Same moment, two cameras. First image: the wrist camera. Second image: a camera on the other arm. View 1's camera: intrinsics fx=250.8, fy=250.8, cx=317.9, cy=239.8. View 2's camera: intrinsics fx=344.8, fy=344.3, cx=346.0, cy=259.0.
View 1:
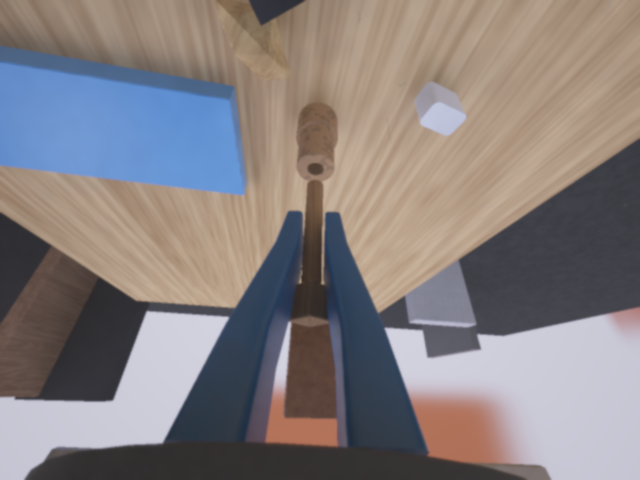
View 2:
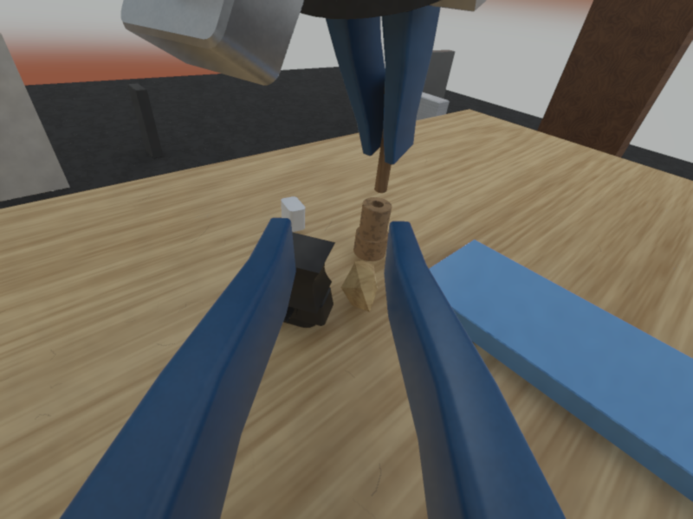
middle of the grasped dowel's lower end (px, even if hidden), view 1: (315,184)
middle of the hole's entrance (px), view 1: (315,169)
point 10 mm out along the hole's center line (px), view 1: (314,183)
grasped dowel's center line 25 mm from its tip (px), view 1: (313,224)
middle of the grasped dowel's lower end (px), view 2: (380,190)
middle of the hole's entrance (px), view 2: (377,204)
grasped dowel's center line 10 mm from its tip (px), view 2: (382,176)
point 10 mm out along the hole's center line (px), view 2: (379,191)
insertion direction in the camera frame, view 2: [-0.09, 0.78, 0.62]
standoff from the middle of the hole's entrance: 9.7 mm
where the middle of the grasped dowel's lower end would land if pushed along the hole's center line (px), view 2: (378,203)
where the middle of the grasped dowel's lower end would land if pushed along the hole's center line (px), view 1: (315,171)
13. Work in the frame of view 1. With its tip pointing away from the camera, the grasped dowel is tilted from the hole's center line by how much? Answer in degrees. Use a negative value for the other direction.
1
